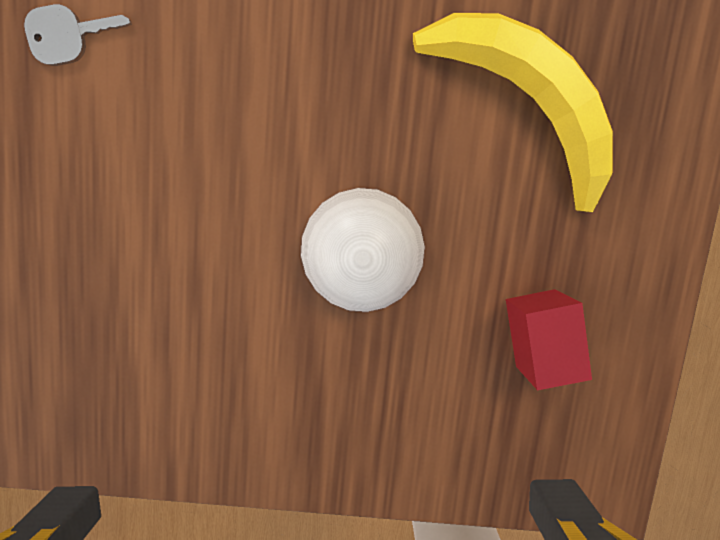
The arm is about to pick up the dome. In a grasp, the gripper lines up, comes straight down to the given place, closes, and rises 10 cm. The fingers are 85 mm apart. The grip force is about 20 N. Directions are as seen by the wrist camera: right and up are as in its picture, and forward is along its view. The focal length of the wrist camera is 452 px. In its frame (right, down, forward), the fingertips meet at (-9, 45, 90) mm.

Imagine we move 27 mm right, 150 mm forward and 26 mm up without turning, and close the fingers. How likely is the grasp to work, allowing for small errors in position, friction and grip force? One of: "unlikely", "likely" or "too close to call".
unlikely

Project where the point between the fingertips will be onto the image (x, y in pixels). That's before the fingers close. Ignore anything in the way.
(393, 307)
